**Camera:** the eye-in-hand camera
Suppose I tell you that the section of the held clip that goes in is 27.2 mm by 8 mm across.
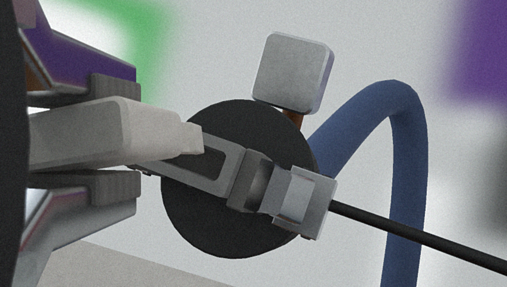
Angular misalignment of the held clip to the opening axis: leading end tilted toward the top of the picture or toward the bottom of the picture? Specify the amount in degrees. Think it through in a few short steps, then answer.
Leading end at (163,145)
30 mm back along its center line: (95,139)
If it were straight, that would be at (100,120)
The difference has a component of 20.0 px toward the bottom of the picture
At about 4.67 px/mm, that's 20.0 / 4.67 = 4.3 mm
Its rear end leans asin(4.3 / 30) = 8° that way, so its leading end points toward the top of the picture
Answer: up, 8°

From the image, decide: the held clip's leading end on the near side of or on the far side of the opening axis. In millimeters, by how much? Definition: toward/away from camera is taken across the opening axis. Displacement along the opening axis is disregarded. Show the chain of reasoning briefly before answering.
Leading end at (163,145), opening at (181,152)
Gap along the axis ≈ 7.9 mm
Pushed straight in, it lands at (175,150)
Its miss has a component of 6.1 px to the far side
Scale that way ≈ 2.95 px/mm
Offset = 6.1 / 2.95 = 2.1 mm
Answer: far side, 2.1 mm

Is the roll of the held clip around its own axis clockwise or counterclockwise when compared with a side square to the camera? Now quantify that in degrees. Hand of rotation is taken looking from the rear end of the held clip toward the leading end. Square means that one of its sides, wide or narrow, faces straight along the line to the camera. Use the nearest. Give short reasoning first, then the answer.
Across its leading end, its midline runs from (162,132) to (165,159)
Square to the camera, that would run from (165,132) to (162,159)
So it's rolled about 13° counterclockwise
Answer: counterclockwise, 13°

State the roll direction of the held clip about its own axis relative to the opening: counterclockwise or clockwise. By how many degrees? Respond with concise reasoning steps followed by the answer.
Across its leading end, its midline runs from (162,132) to (165,159)
Matched to the opening, that would run from (168,132) to (159,158)
So it's rolled about 27° counterclockwise
Answer: counterclockwise, 27°

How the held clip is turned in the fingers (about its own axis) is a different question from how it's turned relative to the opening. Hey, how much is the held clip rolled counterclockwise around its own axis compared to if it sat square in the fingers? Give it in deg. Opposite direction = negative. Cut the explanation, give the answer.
+9

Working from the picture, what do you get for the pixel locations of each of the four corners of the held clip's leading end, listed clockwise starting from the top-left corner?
(125,138), (201,125), (204,153), (128,165)

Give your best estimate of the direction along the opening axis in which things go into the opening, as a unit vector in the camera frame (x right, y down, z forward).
[0.23, 0.19, 0.95]

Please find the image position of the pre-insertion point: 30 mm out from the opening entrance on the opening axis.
(128,131)

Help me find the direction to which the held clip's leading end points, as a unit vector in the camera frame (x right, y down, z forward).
[0.27, 0.05, 0.96]
